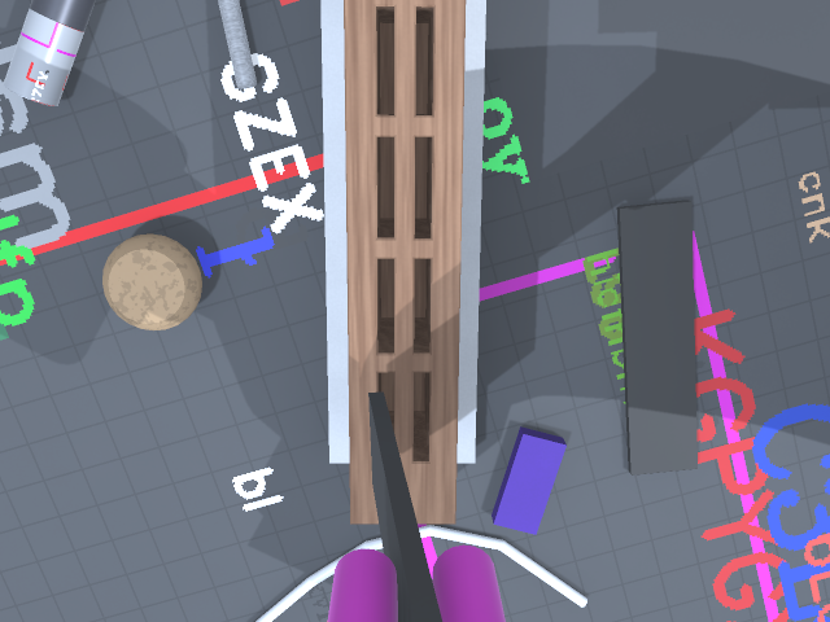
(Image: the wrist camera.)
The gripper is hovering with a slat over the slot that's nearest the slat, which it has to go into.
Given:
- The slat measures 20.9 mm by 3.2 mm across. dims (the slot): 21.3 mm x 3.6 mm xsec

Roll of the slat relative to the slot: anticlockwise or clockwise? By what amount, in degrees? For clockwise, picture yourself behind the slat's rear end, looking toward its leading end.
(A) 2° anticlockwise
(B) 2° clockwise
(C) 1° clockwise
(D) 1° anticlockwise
A
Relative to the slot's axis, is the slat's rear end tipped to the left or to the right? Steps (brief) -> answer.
Leading end at [377, 438]
50 mm back along its center line: [402, 557]
If it were straight, that would be at [369, 558]
The difference has a component of 32.2 px to the right
At about 6.34 px/mm, that's 32.2 / 6.34 = 5.1 mm
Its rear end leans asin(5.1 / 50) = 6° that way, so its leading end points to the left
Answer: Right
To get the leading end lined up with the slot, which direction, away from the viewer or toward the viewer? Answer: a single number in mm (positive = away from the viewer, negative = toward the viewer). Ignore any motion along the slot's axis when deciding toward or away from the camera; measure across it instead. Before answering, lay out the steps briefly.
Leading end at [377, 438], slot at [385, 418]
Gap along the axis ≈ 8.8 mm
Pushed straight in, it lands at [378, 423]
Its miss has a component of 5.5 px away from the viewer
Scale that way ≈ 4.18 px/mm
Offset = 5.5 / 4.18 = 1.3 mm
Answer: -1.3
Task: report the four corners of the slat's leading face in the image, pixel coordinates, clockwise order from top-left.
[368, 392], [383, 391], [387, 482], [372, 483]
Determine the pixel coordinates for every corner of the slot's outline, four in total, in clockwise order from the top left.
[377, 372], [393, 372], [393, 462], [378, 462]
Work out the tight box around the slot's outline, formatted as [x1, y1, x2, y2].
[377, 372, 393, 462]
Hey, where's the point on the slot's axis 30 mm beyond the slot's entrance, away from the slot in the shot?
[383, 474]
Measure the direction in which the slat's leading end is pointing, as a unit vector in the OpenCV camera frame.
[-0.12, -0.23, 0.97]
